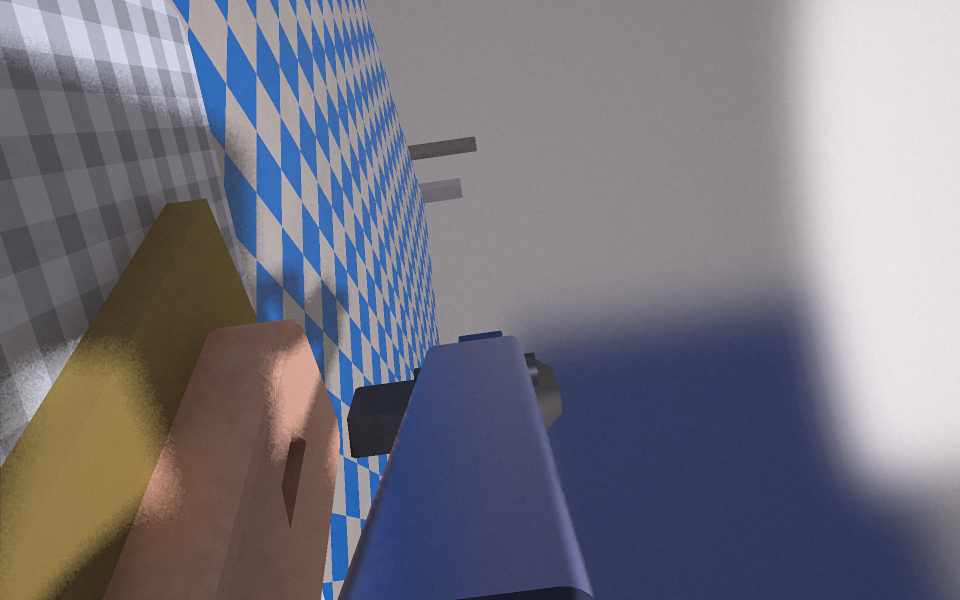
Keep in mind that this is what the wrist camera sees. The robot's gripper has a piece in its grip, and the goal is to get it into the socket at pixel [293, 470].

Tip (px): [354, 416]
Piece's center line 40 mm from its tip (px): [543, 391]
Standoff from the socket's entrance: 11 mm
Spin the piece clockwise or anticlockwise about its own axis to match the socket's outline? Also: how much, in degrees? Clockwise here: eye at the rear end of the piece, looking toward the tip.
Anticlockwise, 16°
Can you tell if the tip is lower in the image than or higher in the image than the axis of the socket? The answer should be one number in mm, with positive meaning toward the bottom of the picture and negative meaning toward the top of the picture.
-9
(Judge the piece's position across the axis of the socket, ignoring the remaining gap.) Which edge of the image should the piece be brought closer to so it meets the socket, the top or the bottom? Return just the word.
bottom
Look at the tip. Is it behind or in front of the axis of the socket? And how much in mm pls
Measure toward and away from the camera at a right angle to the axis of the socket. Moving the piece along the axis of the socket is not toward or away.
Behind, 10 mm
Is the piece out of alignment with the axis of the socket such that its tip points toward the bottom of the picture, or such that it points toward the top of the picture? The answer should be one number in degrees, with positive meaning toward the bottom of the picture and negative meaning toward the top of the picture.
0
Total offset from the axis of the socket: 13 mm
